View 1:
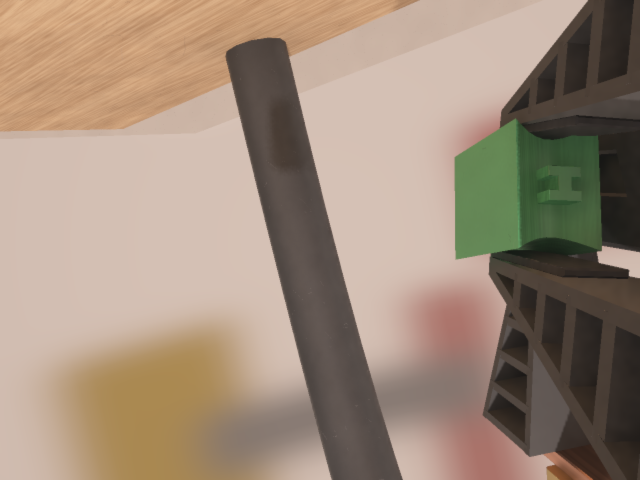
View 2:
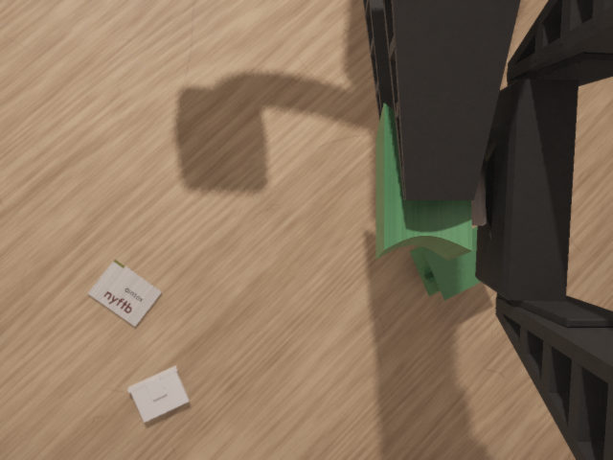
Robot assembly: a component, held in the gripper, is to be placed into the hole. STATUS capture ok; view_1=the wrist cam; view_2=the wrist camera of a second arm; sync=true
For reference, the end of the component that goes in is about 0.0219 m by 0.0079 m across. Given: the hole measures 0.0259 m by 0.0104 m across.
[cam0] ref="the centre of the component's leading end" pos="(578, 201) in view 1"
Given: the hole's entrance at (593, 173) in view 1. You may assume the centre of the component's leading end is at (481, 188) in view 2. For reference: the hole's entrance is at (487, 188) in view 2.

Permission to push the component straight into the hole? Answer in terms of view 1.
No. Turn the component 12° clockwise, as seen from its back end. Shift the component 7.9 mm toward the top of the picture. Then guide it straight in.
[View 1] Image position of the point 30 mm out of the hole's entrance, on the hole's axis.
(491, 167)
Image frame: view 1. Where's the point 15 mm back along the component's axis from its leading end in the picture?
(527, 198)
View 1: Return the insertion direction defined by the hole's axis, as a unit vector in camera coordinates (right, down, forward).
[0.98, 0.03, 0.18]
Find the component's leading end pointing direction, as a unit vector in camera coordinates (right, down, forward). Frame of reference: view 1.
[0.99, 0.03, 0.16]
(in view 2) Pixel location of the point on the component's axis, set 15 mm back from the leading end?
(426, 188)
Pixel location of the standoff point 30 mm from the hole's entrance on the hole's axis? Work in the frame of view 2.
(383, 185)
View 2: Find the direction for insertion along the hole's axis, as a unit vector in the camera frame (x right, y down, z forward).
[1.00, 0.03, -0.06]
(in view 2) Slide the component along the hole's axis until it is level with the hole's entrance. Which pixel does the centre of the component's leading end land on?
(495, 188)
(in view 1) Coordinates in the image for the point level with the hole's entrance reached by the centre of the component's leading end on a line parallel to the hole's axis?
(590, 202)
